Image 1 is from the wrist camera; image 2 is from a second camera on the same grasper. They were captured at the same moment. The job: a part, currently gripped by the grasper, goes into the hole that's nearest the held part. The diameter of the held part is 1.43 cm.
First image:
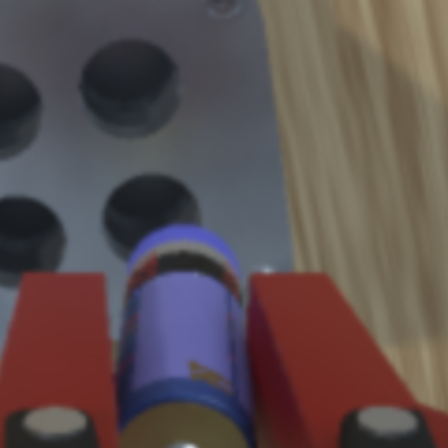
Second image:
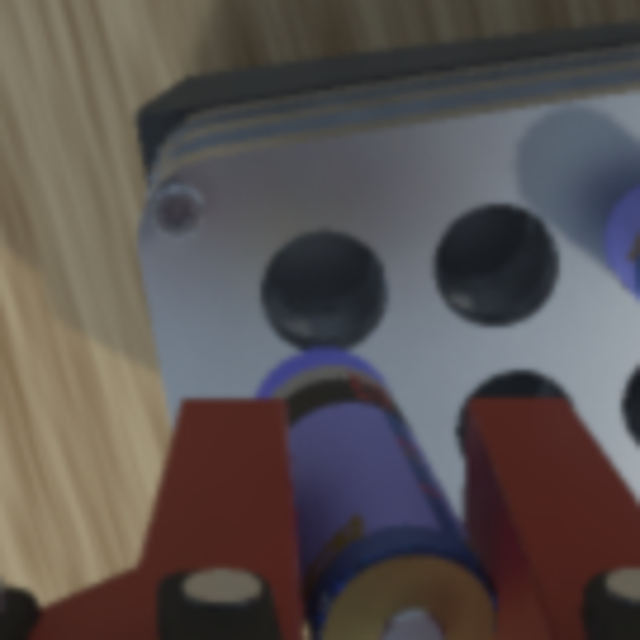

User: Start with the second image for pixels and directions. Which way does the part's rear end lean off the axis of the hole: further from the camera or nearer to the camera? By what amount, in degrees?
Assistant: 1° further
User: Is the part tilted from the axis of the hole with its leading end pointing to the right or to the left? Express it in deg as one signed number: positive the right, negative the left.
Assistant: -5
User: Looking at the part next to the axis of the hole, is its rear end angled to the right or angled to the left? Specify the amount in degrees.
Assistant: 5° right
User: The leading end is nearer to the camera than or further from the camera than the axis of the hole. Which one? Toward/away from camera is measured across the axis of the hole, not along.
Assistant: further
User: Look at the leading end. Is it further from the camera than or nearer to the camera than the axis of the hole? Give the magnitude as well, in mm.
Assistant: 3.3 mm further
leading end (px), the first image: [183, 278]
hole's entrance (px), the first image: [151, 221]
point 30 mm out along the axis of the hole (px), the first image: [165, 293]
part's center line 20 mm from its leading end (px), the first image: [182, 340]
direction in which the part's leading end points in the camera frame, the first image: [0.09, -0.38, 0.92]
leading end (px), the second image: [322, 416]
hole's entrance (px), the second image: [324, 293]
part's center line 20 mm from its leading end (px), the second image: [351, 489]
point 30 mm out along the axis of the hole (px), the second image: [339, 367]
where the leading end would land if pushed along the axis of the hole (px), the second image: [308, 323]
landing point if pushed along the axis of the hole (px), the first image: [164, 198]
